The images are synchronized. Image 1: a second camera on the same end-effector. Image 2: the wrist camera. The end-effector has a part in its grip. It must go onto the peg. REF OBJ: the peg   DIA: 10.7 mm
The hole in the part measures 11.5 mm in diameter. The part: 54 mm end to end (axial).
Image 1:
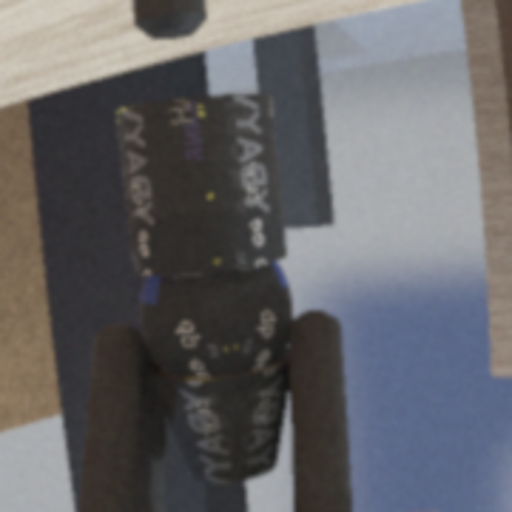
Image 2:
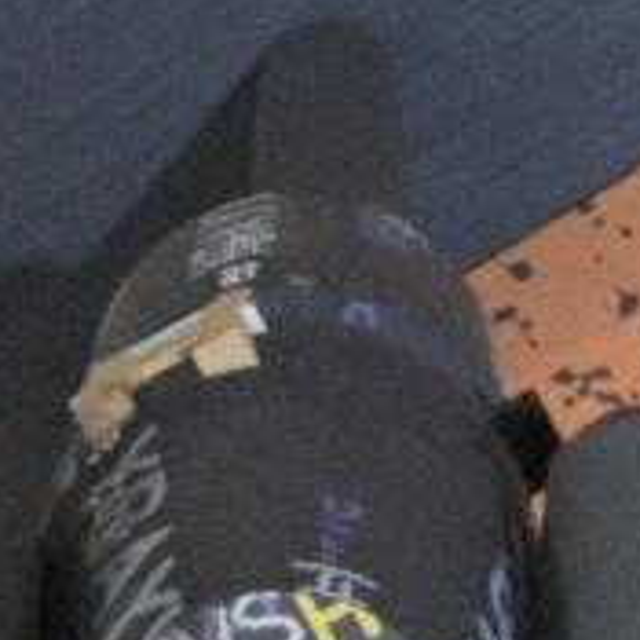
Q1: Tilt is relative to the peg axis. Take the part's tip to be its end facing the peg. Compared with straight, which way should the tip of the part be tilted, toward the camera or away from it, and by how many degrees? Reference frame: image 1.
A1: Away from the camera, 3°

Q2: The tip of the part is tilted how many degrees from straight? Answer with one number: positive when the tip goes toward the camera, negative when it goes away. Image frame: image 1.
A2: +3°

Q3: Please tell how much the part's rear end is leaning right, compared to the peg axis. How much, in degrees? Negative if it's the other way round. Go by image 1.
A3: 1

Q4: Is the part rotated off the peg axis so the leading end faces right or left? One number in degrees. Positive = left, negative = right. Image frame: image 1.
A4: 1

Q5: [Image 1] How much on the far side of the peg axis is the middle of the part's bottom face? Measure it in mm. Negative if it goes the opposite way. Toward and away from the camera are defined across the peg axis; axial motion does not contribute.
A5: -0.6

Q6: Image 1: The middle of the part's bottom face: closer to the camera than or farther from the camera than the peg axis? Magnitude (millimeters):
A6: closer, 0.6 mm

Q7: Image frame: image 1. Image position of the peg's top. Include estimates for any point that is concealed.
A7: (172, 35)

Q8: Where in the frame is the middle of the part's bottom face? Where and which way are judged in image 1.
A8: (193, 102)

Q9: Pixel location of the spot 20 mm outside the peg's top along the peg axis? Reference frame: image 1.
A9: (185, 172)

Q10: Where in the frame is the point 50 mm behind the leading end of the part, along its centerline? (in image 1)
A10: (230, 440)

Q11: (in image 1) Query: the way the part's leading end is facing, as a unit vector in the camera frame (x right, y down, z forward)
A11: [-0.11, -0.98, -0.17]

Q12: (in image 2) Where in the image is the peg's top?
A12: (333, 333)

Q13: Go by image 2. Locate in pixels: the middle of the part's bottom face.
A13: (295, 393)

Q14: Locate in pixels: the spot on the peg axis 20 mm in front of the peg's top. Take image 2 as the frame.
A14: (336, 448)

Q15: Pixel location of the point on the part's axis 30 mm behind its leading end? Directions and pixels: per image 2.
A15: (289, 565)

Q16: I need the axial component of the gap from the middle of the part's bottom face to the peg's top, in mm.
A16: 10.3 mm

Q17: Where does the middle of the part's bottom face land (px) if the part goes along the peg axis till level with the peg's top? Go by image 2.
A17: (296, 337)

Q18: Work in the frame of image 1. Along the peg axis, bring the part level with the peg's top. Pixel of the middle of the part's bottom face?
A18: (186, 33)

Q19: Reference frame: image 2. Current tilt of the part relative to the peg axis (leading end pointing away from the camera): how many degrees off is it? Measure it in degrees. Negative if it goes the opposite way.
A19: 3
